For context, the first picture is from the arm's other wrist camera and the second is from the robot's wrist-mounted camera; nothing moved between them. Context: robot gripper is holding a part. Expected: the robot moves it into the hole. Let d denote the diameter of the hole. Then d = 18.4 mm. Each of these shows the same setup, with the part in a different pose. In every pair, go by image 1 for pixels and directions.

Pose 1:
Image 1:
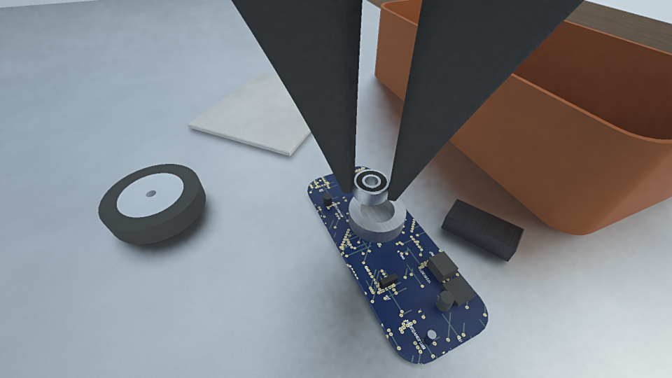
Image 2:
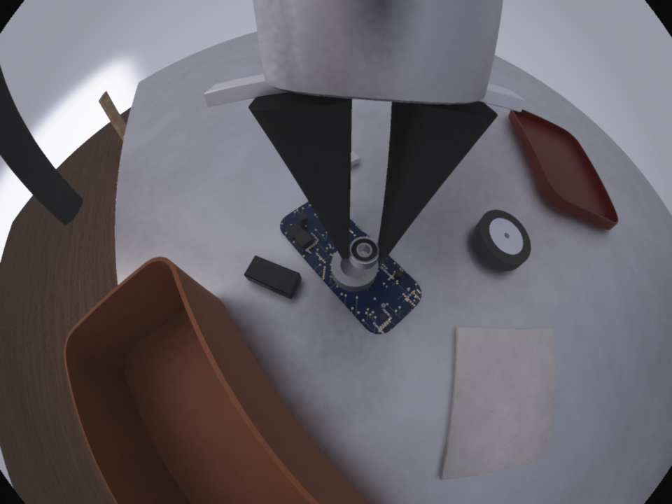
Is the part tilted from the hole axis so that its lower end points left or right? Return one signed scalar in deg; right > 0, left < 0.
0
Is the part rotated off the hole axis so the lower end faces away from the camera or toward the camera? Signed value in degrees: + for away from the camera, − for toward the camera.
0
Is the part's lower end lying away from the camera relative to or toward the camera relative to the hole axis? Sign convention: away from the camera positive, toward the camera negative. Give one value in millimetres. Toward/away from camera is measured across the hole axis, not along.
0.3
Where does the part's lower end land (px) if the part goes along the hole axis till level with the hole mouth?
(368, 207)

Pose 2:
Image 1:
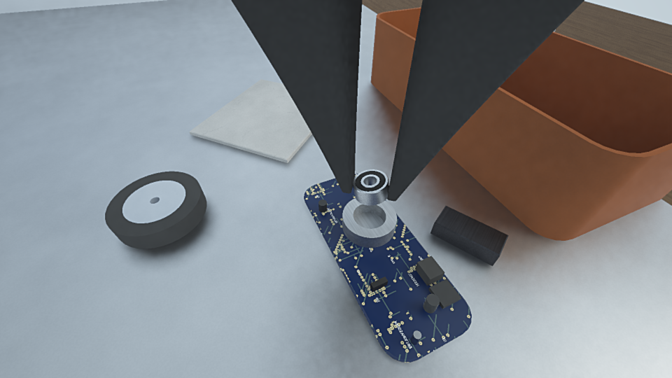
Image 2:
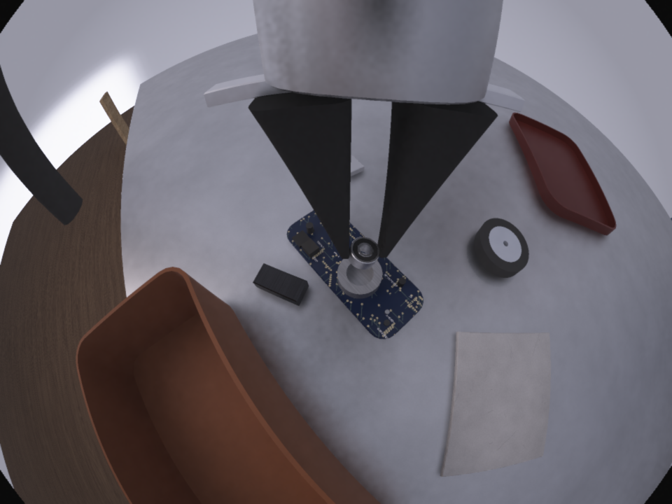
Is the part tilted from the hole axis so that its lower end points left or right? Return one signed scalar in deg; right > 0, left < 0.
11
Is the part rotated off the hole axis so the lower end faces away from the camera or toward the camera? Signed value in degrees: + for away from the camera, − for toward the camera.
0
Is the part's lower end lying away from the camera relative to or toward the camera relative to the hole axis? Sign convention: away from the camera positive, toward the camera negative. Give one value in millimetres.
-1.9
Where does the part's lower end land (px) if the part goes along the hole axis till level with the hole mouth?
(368, 218)
